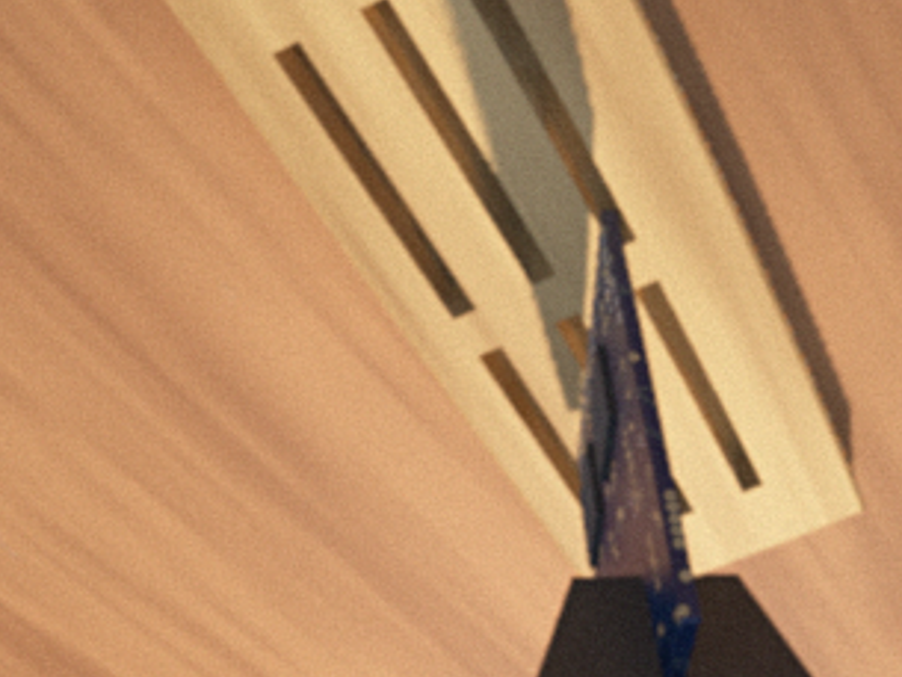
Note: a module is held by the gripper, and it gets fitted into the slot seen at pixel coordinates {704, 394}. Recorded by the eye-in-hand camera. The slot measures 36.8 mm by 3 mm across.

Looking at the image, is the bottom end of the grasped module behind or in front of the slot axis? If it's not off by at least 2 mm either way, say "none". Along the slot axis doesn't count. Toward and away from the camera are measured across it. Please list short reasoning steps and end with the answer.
Leading end at (595,340), slot at (704,394)
Gap along the axis ≈ 3.4 mm
Pushed straight in, it lands at (591,320)
Its miss has a component of 98.7 px toward the viewer
Scale that way ≈ 6.62 px/mm
Offset = 98.7 / 6.62 = 14.9 mm
Final answer: In front
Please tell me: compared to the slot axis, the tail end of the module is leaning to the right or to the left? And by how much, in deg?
1° left
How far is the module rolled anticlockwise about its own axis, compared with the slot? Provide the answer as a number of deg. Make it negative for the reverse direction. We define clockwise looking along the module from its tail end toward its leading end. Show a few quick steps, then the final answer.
Across its leading end, its midline runs from (587,341) to (602,340)
Matched to the slot, that would run from (588,343) to (601,338)
So it's rolled about 28° clockwise
Final answer: -28
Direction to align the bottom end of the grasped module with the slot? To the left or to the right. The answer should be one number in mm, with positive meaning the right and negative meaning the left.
10.5
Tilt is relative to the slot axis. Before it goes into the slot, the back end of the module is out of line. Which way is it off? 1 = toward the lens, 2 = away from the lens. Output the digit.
2
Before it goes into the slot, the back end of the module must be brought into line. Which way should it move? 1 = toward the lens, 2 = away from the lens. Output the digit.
1
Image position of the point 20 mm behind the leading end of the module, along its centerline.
(619,482)
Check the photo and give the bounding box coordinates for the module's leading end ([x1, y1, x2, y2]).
[576, 208, 616, 452]
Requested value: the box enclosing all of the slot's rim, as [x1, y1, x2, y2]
[633, 279, 764, 493]
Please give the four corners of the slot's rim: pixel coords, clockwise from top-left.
(633,289), (658,279), (764,484), (742,493)
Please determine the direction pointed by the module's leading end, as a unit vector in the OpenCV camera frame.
[-0.04, -0.68, 0.73]
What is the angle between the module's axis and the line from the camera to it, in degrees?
44
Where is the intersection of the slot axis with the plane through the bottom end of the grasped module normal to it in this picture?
(709,414)
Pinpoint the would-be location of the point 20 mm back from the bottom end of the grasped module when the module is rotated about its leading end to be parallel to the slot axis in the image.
(620,473)
